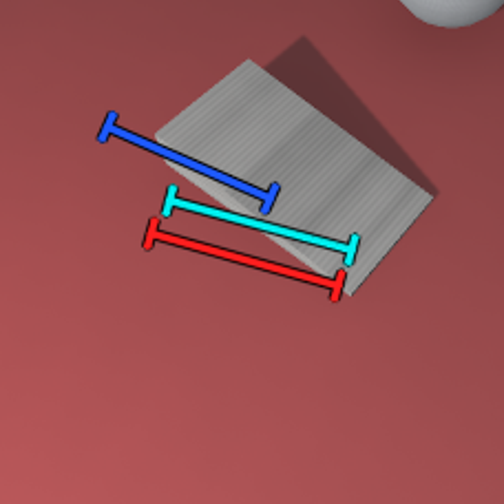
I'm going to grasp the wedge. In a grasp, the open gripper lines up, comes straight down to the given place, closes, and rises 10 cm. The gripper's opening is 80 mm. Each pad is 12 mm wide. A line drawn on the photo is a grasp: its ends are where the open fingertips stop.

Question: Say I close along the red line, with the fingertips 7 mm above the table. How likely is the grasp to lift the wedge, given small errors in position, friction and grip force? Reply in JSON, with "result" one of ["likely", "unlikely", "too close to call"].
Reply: {"result": "unlikely"}
